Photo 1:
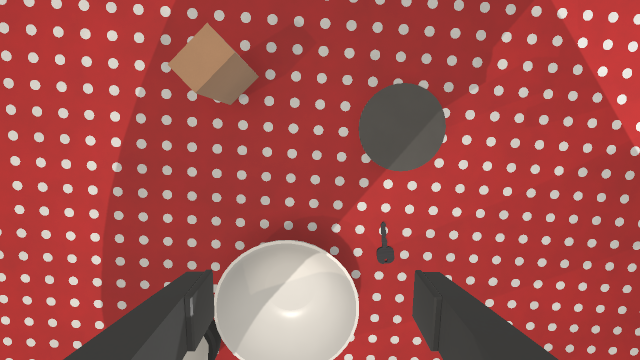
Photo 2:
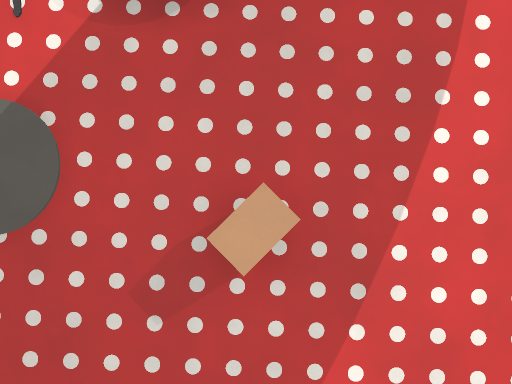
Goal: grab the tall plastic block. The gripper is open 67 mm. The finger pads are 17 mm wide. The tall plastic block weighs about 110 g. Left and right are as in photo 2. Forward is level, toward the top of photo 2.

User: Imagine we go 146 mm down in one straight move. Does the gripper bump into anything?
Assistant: No.
